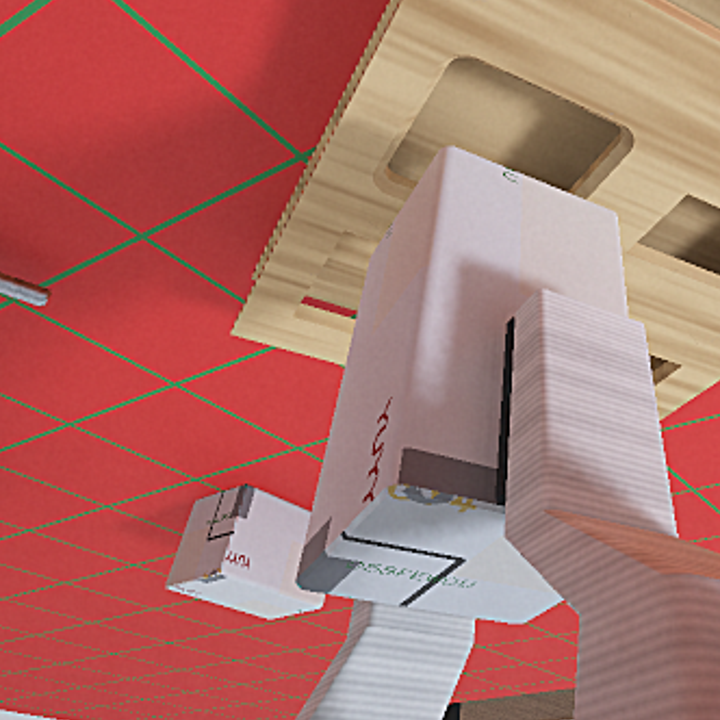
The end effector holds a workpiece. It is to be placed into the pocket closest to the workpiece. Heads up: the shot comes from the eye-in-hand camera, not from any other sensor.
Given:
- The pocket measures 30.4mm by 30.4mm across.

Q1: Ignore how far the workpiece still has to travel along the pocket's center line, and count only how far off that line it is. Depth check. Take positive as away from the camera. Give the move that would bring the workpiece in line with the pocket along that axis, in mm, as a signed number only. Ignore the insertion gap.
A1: -1.7
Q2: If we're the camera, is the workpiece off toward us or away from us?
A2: away from us
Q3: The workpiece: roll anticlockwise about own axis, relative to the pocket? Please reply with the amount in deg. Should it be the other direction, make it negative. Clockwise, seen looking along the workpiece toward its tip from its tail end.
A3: 0
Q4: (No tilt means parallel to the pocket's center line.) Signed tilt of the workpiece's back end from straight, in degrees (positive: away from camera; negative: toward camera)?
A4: -2°
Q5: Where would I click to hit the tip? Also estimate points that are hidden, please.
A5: (491, 237)
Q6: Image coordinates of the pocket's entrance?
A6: (500, 161)
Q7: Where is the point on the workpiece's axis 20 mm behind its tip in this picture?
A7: (482, 355)
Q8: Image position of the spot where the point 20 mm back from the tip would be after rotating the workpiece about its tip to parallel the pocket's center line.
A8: (480, 358)
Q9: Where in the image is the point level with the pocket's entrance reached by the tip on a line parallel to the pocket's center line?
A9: (497, 168)
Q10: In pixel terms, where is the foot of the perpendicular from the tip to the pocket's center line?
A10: (494, 230)
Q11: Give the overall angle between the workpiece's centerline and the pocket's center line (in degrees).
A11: 2°
